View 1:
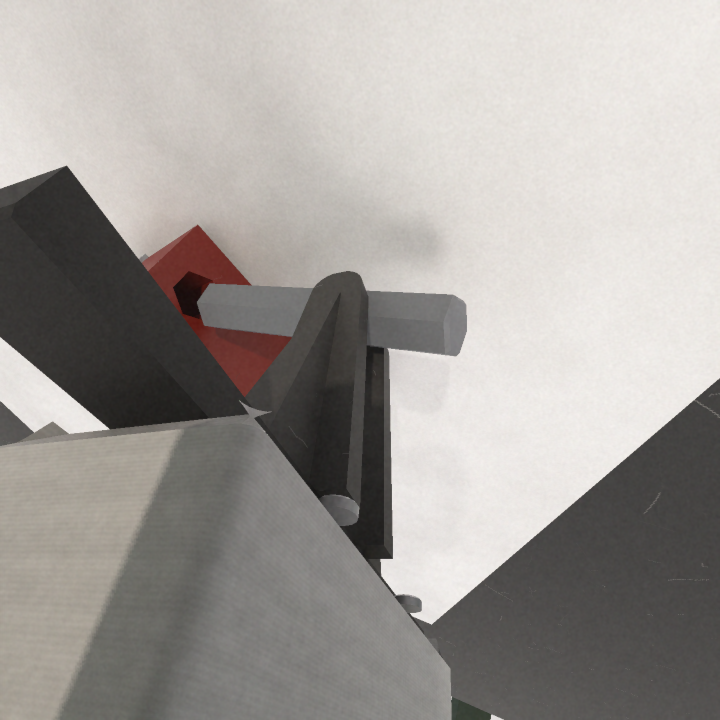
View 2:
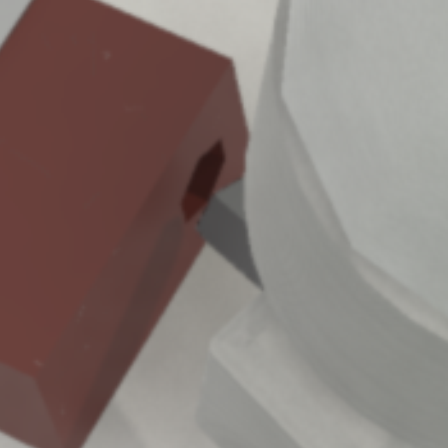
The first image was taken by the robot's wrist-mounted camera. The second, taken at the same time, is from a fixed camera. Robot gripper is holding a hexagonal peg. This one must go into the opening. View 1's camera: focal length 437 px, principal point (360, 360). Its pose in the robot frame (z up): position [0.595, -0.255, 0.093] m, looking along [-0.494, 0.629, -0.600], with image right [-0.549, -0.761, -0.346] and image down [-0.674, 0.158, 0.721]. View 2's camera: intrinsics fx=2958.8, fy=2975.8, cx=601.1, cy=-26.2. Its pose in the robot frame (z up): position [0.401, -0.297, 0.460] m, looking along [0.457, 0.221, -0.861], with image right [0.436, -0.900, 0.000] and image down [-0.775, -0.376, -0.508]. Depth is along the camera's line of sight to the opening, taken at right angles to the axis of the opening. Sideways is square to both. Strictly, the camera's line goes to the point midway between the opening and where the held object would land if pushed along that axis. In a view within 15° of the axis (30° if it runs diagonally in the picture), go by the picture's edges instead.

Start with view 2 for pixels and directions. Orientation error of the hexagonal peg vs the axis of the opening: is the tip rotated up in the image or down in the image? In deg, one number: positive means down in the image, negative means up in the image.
-14
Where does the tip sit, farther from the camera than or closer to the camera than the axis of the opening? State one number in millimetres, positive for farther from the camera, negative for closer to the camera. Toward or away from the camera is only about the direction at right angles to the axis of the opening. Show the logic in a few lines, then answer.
View 2: tip at (223, 207), opening at (203, 180)
View 1: tip at (214, 306), opening at (198, 296)
Let g be the gap along the axis, d the offset away from view 2's camera, and s the offset downward in view 2
s ≈ 2.6 mm
In view 2 it looks 4.8 mm out along the axis: 0.95 g + 0.31 d = 4.8
In view 1 it looks 4.4 mm across the axis (down is positive): -0.63 d + 0.77 s = 4.4
Solving: g = 6.3 mm, d = -3.8 mm
Answer: -3.8
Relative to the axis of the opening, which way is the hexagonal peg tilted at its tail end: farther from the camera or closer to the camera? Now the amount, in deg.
12 deg closer
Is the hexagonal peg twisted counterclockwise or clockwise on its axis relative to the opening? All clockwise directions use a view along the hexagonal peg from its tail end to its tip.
Counterclockwise
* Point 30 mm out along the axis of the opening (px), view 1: (261, 266)
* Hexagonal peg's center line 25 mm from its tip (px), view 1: (281, 312)
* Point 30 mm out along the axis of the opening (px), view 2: (362, 253)
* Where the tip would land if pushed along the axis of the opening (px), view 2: (190, 192)
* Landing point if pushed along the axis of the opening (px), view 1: (202, 311)
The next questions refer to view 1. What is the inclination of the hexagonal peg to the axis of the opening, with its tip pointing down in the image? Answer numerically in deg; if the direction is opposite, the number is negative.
-18
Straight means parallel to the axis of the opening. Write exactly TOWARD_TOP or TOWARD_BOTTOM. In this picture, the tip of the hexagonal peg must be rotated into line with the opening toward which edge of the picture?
TOWARD_BOTTOM
